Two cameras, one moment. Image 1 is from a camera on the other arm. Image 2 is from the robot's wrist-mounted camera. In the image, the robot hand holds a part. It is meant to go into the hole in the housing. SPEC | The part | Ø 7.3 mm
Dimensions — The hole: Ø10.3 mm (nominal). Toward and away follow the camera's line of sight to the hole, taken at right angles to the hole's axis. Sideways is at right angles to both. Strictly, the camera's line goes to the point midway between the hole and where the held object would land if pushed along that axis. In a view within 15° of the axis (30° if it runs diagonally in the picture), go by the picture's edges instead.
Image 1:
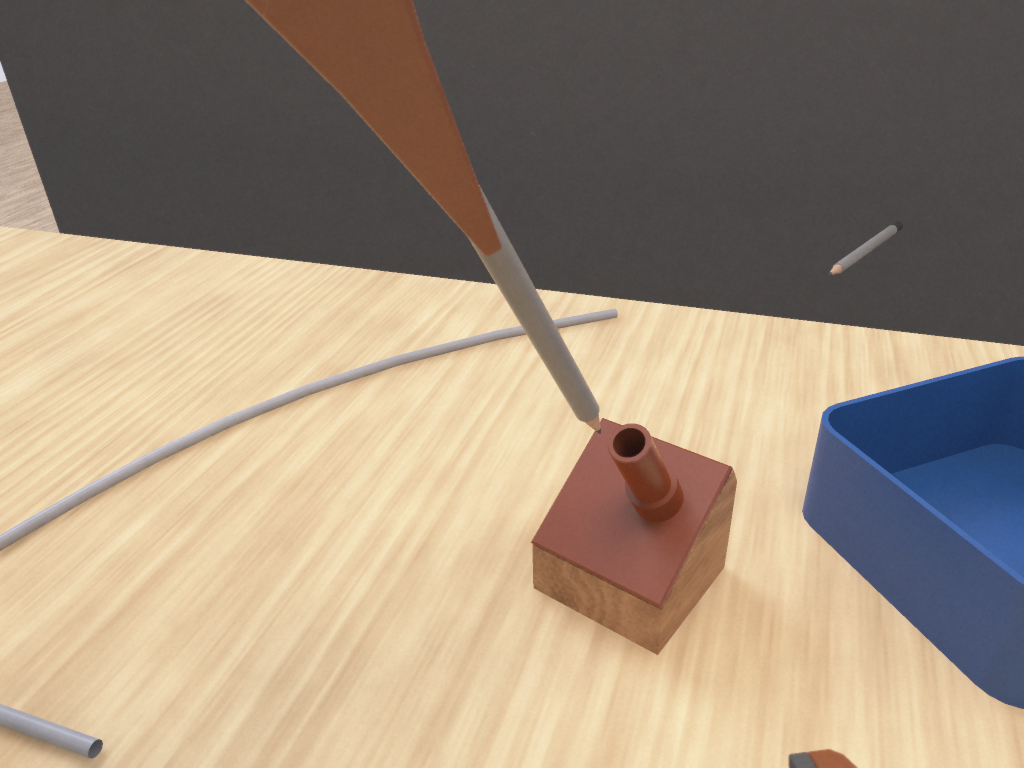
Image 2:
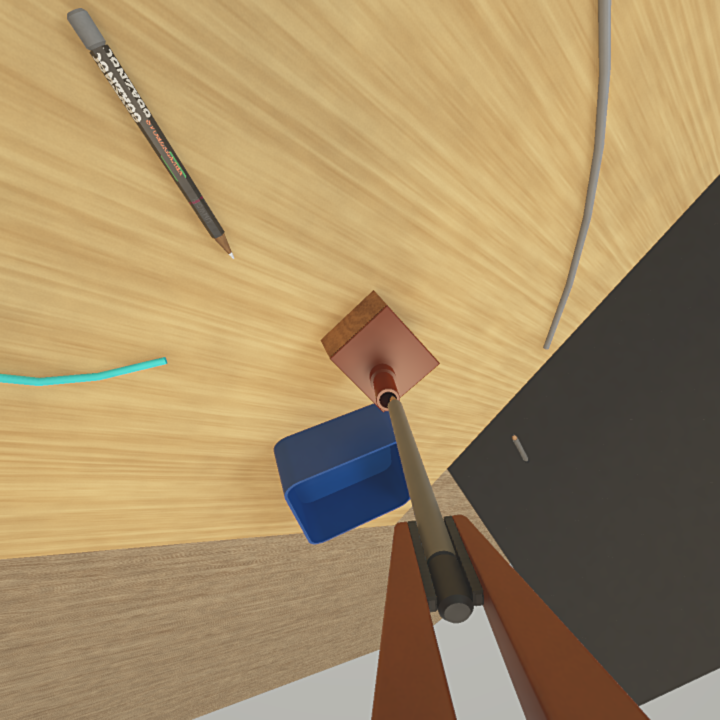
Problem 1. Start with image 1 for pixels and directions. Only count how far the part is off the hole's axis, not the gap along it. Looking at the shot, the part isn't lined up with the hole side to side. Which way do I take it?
Right
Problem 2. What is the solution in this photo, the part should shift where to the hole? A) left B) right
B
